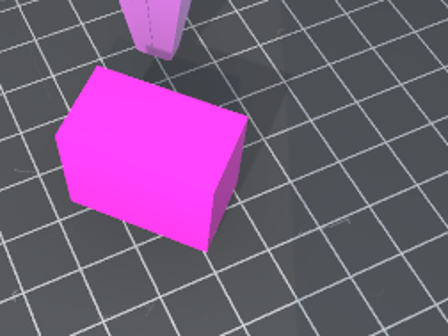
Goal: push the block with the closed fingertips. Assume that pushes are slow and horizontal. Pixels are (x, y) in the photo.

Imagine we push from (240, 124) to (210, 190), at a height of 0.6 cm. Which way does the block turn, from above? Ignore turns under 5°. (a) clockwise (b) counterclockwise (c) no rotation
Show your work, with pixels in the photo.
In the photo, it goes mostly down.
The center of mass is at (153, 161). Projected to the push's height, it's at (154, 184).
The push's line passes right of the center of mass.
Pushing down, right of the center of mass, turns it clockwise.
Answer: a
